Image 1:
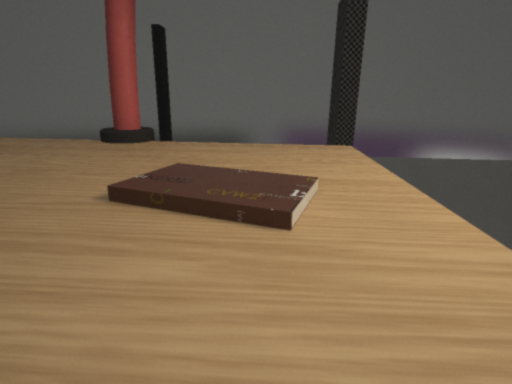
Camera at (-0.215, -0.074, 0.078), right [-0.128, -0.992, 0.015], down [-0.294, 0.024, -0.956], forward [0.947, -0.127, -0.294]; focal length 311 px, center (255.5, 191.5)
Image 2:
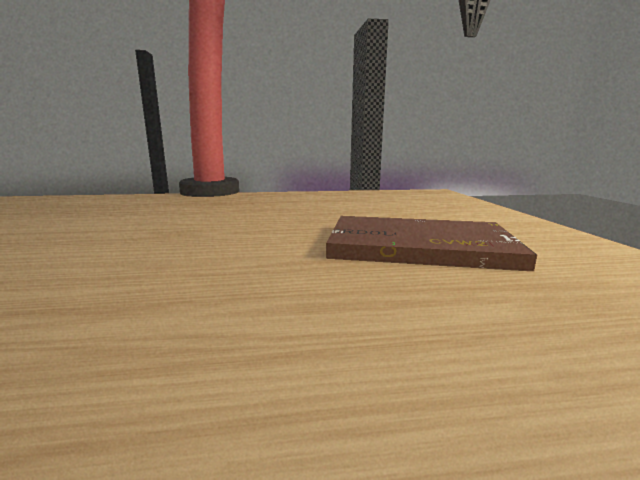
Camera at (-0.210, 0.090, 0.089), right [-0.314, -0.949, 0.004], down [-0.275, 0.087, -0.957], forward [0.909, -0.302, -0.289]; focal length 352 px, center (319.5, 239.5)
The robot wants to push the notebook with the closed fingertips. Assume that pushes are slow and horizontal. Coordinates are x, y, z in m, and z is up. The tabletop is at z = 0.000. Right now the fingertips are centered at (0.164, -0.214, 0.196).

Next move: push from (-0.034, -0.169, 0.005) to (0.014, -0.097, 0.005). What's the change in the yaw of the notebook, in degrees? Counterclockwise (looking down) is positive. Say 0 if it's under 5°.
0
